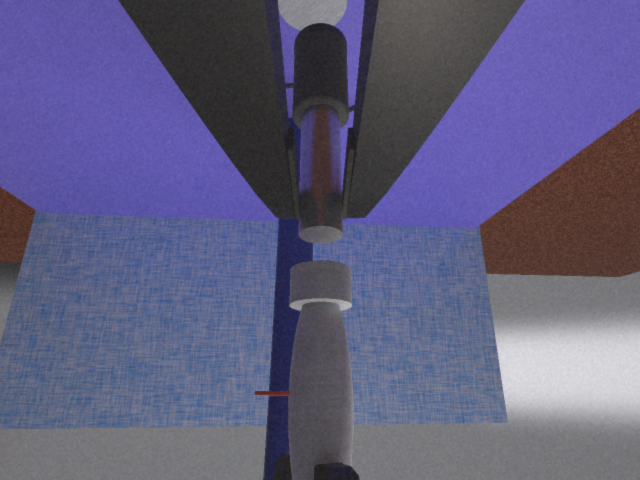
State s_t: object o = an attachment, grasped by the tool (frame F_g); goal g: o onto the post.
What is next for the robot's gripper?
It's lined up and straight, so guide it straight on.

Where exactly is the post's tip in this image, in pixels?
(320, 235)

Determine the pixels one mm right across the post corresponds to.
3.2

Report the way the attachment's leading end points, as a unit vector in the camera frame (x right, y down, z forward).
[0.00, -0.93, 0.38]

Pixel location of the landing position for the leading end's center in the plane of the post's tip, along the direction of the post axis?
(320, 235)
